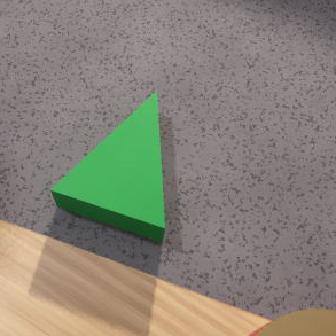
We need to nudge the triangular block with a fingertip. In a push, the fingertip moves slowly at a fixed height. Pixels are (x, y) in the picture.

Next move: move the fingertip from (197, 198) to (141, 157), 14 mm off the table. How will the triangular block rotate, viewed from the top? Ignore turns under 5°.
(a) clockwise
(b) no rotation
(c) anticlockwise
c

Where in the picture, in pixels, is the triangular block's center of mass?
(125, 174)

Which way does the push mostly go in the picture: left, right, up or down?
left
